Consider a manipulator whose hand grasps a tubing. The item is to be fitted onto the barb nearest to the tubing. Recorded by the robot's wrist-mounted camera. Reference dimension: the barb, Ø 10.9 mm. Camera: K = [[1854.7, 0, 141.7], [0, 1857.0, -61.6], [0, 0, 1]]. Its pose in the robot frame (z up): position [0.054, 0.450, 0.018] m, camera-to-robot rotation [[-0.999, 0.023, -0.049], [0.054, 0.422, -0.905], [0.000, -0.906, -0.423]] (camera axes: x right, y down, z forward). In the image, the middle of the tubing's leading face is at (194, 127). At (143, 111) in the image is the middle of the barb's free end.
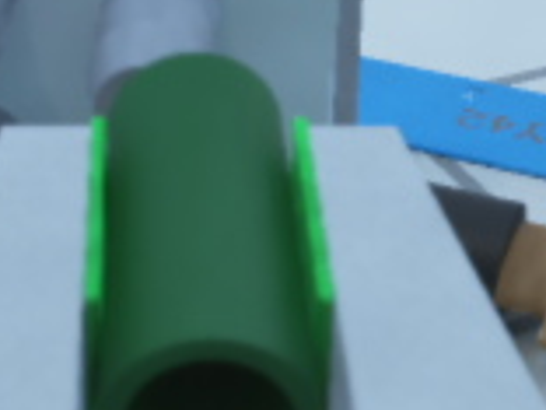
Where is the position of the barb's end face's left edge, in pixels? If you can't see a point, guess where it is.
(93, 104)

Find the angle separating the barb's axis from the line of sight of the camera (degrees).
31°

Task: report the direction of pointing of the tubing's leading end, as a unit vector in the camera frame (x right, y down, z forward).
[0.00, -0.42, 0.91]

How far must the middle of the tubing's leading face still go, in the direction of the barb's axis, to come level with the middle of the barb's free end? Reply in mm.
3 mm

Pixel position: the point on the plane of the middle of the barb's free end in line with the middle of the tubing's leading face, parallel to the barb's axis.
(196, 110)

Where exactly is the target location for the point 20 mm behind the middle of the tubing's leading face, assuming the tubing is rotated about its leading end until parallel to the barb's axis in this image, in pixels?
(179, 269)

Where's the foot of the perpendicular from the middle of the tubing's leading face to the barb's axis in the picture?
(141, 128)

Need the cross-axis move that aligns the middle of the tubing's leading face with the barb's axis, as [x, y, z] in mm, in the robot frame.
[4.4, -0.6, -0.3]

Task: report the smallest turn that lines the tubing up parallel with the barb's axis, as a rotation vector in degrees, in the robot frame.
[0, 0, -5]

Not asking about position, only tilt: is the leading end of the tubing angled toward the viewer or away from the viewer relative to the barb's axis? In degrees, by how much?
away, 1°

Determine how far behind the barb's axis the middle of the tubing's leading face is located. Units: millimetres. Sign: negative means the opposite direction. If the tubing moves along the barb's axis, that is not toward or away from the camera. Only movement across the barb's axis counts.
-1

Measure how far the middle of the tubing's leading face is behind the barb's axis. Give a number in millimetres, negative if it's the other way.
-1

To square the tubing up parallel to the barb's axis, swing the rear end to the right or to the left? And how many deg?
left, 5°

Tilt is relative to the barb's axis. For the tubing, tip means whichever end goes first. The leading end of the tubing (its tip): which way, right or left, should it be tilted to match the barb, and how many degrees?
Right, 5°

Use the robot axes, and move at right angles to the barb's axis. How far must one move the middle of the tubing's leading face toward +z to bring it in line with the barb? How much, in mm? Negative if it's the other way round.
0
